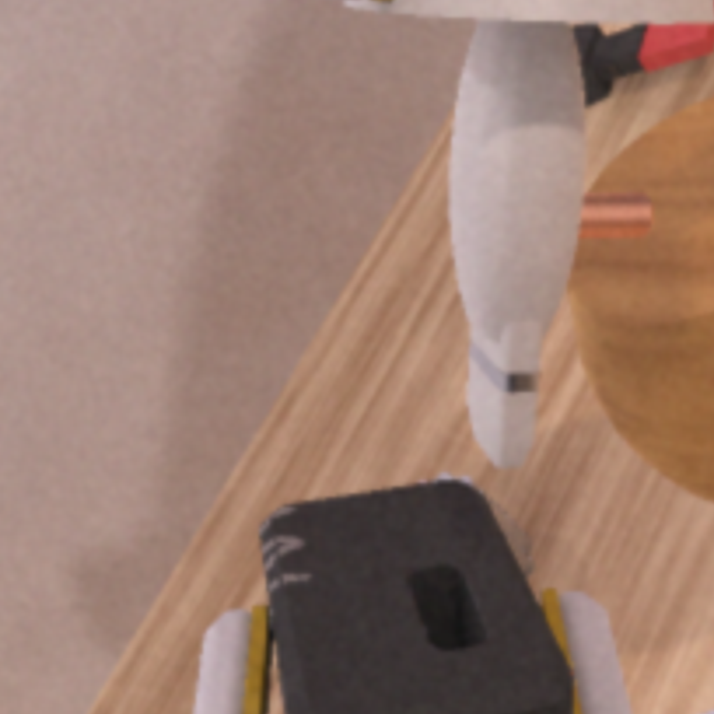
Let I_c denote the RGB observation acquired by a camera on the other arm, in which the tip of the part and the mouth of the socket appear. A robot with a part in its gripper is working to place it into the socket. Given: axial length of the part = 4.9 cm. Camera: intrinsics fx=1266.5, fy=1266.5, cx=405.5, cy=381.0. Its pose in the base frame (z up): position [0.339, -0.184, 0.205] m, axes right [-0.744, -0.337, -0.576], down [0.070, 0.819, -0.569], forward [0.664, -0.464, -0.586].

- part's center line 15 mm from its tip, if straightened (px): x=490, y=225

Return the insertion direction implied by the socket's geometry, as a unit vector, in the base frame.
[0.31, 0.51, -0.80]
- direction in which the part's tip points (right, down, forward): [-0.03, 0.95, 0.32]
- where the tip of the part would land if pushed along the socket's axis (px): x=502, y=569
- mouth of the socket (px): x=446, y=603

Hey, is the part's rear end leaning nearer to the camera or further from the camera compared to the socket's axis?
further

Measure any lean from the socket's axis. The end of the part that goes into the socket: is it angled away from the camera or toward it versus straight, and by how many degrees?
Toward the camera, 8°

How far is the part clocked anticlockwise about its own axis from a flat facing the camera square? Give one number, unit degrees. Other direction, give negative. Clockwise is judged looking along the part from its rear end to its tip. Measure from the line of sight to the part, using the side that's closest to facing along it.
17
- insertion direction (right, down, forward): [0.06, 0.89, 0.44]

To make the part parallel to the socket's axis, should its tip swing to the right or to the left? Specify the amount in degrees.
5° right

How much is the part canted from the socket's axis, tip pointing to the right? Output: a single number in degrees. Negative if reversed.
-5
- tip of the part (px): x=498, y=450

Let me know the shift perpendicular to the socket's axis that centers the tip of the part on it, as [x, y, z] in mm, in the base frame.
[1.0, 4.1, 3.0]

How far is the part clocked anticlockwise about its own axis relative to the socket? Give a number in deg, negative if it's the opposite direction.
1

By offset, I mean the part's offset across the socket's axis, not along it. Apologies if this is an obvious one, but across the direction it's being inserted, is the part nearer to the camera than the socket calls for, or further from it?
further

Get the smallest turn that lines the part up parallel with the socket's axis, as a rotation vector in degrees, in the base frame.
[-9, 1, -3]

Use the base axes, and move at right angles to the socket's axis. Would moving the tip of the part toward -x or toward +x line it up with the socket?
+x
